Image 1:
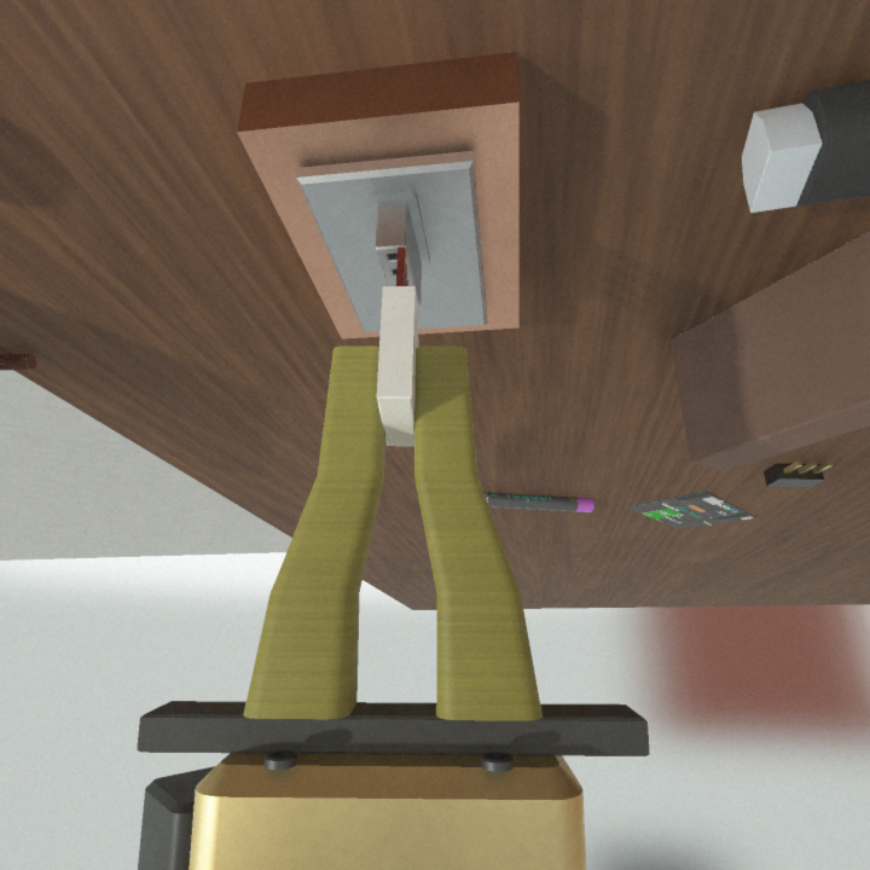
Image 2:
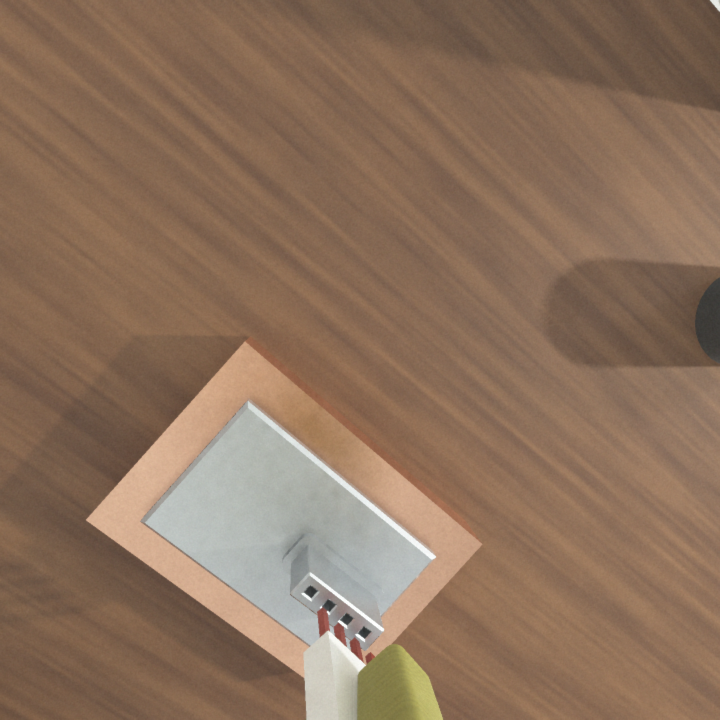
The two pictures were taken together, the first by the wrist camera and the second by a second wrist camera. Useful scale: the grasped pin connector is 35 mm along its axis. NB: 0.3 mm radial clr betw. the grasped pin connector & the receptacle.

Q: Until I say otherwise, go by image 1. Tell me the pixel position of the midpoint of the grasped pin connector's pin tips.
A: (404, 274)

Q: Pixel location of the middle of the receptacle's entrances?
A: (399, 280)

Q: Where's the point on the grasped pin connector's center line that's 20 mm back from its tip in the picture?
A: (400, 354)

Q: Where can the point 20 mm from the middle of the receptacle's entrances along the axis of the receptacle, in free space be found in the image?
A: (396, 360)

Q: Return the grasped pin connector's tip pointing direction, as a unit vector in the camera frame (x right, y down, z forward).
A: [0.01, -0.91, 0.41]

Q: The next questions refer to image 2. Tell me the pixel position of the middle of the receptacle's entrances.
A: (337, 613)

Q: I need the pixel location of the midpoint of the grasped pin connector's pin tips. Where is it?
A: (346, 634)

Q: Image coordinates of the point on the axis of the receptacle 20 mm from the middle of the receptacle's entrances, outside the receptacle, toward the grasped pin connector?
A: (346, 685)

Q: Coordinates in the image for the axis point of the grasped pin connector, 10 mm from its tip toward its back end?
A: (352, 670)

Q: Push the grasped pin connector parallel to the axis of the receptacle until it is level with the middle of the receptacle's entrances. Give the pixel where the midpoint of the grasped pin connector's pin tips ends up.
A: (345, 629)

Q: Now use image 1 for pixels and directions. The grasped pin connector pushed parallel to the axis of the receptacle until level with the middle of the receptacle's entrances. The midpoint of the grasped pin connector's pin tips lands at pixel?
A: (404, 268)

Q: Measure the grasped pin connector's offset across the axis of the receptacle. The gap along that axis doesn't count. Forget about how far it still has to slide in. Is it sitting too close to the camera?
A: Yes

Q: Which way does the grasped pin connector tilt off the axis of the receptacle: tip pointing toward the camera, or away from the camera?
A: away

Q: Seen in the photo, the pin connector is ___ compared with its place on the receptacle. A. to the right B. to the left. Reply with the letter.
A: A

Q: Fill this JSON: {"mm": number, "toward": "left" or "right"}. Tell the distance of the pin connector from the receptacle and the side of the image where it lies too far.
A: {"mm": 1, "toward": "right"}

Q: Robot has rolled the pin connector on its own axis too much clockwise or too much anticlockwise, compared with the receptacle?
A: clockwise

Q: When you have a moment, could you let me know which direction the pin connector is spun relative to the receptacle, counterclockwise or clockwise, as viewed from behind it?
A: Clockwise
